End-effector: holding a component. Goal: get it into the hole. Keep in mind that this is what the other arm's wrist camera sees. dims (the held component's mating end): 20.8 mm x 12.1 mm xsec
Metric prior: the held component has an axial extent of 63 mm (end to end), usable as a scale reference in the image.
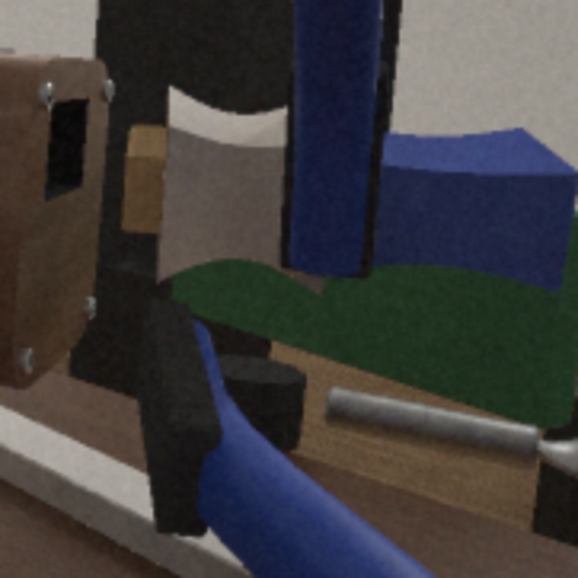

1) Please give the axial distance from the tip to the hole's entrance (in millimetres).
8.2

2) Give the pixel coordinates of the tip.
(126, 175)

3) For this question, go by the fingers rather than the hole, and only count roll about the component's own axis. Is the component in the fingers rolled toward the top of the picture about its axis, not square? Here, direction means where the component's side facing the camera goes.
yes

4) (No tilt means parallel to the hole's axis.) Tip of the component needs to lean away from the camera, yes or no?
Yes

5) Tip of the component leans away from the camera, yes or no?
No

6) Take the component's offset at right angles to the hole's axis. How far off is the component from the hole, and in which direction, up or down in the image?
3.6 mm down

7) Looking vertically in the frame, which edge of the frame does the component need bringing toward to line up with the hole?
The top edge

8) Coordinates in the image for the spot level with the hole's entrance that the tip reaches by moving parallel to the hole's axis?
(76, 170)

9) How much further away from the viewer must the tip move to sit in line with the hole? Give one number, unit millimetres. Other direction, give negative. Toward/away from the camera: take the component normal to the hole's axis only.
-7.7

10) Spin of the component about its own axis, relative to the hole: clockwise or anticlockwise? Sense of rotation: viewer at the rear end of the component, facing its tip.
anticlockwise

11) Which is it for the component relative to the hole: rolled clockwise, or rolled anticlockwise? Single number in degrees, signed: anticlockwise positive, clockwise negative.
9

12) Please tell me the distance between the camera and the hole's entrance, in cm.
18.5 cm

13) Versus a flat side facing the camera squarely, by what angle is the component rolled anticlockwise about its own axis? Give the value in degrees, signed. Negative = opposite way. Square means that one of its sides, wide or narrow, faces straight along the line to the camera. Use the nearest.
15

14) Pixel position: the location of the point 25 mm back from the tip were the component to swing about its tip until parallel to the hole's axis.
(285, 192)
